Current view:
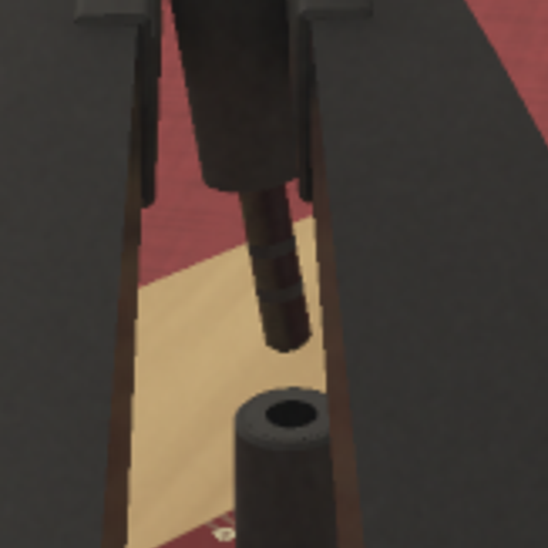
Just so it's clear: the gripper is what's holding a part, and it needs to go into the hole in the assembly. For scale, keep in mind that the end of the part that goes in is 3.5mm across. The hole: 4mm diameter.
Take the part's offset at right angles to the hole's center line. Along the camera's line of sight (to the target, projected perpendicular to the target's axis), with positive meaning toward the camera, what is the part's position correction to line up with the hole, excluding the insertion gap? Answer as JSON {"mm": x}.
{"mm": -5.1}
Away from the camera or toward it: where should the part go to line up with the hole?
Away from it
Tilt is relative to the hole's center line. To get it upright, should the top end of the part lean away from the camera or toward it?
toward
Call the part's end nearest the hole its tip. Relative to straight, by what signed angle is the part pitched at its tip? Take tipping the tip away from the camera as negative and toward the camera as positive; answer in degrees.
+2.2°
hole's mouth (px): (291, 414)
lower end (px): (289, 344)
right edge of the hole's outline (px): (318, 414)
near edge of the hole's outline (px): (291, 428)
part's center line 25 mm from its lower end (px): (232, 25)
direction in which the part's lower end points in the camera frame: [0.15, 0.96, 0.22]
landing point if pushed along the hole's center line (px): (290, 450)
